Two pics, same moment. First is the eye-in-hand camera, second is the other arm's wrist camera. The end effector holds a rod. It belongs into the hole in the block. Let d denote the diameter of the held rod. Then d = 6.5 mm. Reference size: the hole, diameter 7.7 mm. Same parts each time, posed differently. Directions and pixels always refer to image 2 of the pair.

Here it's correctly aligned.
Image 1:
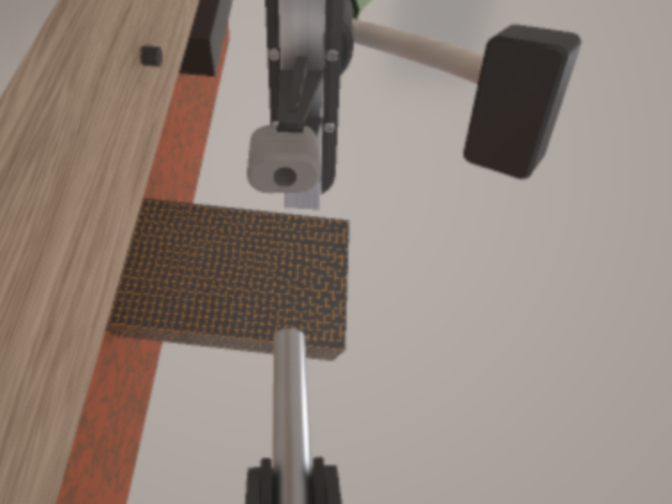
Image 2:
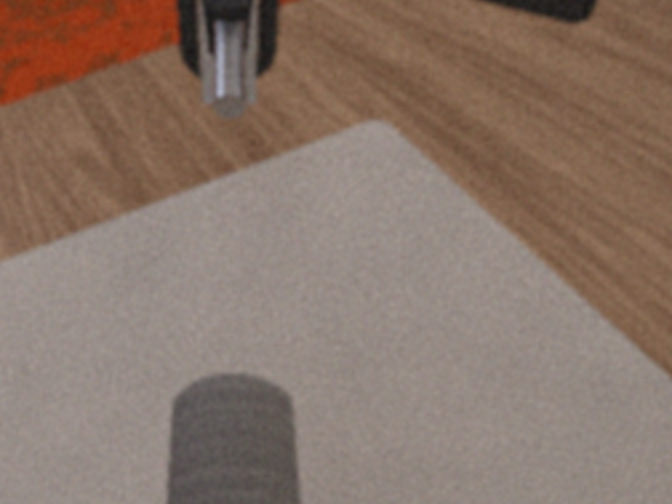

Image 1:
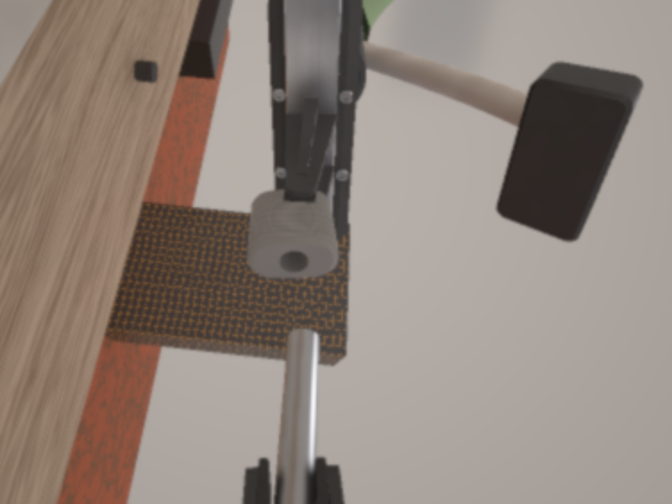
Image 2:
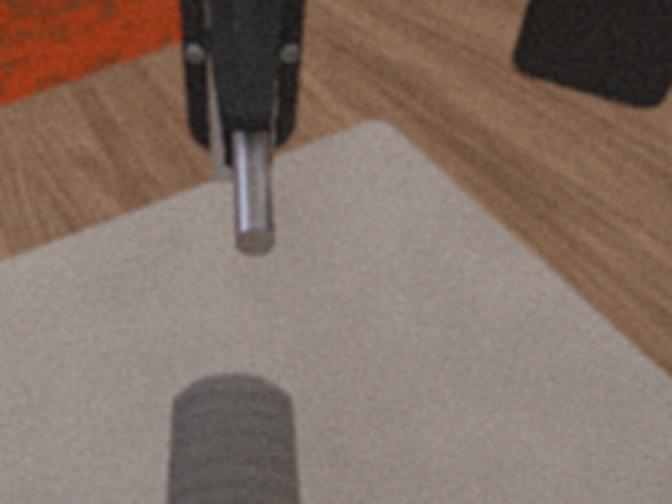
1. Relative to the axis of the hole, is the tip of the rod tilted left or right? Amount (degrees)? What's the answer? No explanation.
0 deg
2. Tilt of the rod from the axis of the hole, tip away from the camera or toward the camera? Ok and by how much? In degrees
5 deg toward
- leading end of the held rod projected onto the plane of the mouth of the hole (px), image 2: (261, 407)

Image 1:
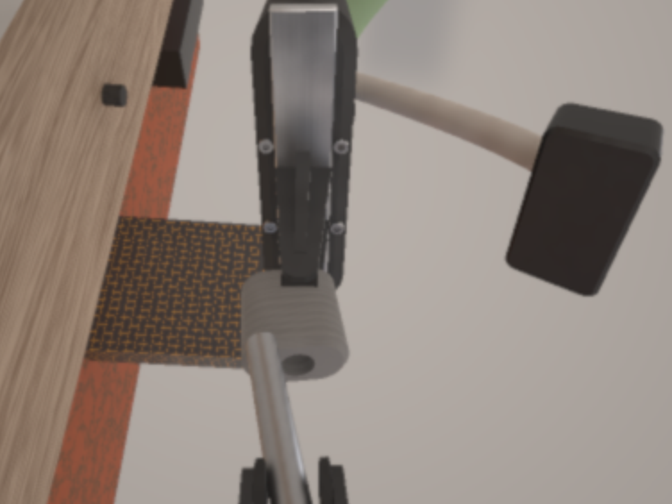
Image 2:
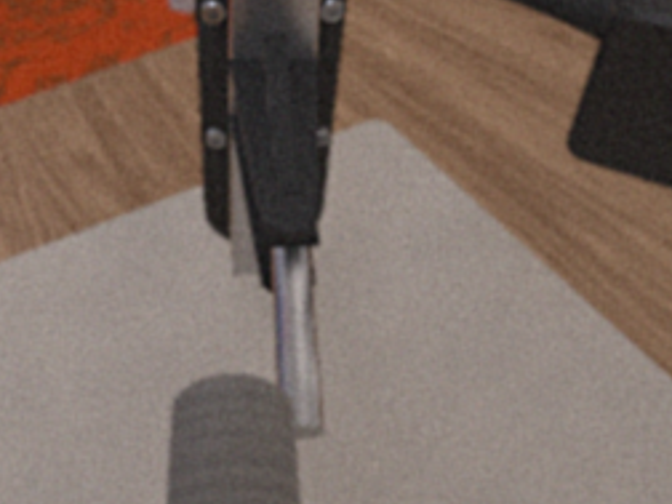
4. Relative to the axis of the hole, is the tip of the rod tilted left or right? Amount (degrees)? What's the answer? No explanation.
1 deg left
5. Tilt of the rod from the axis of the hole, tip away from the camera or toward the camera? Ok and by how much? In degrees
7 deg away
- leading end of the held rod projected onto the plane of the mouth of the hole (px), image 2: (301, 436)

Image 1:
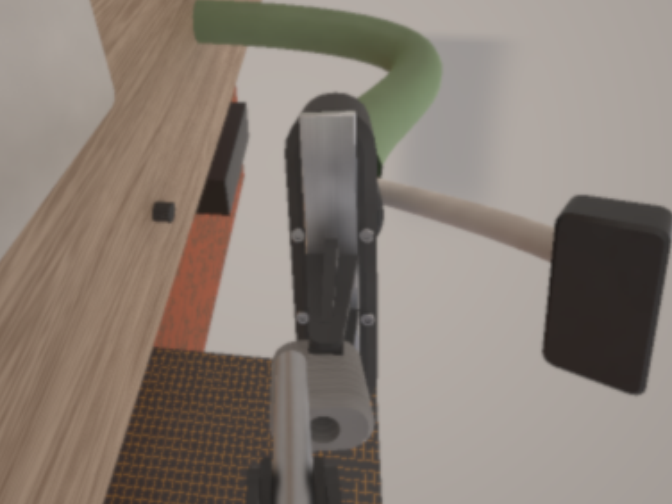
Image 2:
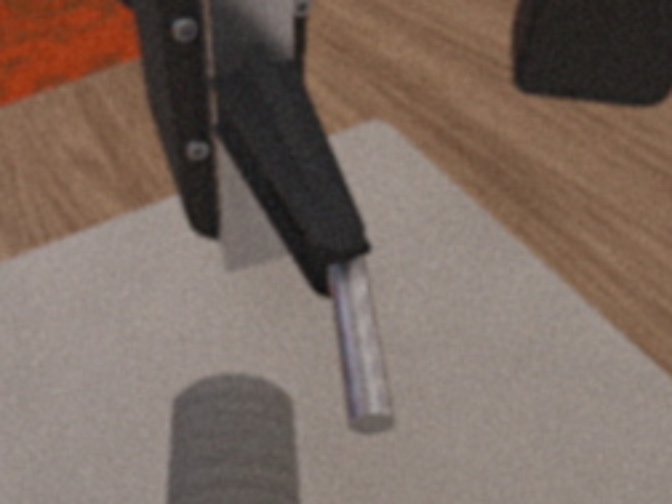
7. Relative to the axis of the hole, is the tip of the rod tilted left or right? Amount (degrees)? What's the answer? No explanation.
0 deg
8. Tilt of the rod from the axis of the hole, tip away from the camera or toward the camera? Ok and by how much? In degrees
0 deg
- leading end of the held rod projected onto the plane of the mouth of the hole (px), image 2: (373, 431)

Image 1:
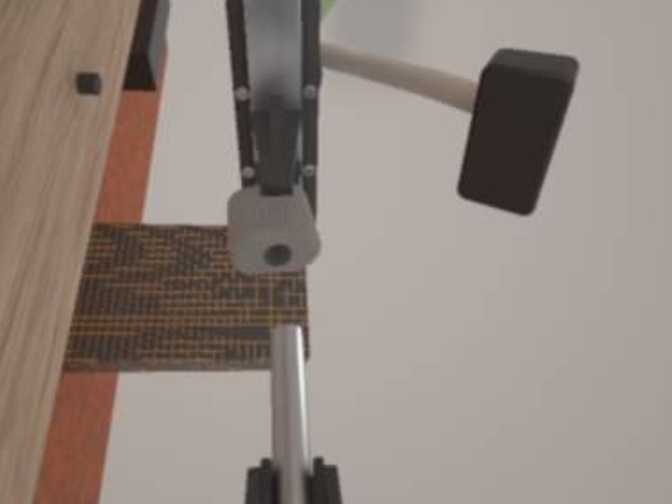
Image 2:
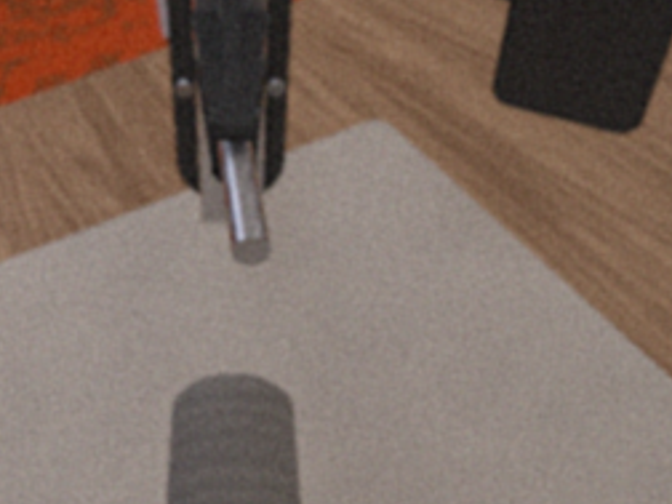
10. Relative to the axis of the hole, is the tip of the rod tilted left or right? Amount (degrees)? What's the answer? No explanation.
5 deg right
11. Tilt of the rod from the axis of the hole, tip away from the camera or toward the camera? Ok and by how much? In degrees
7 deg toward
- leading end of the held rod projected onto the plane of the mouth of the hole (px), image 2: (257, 417)
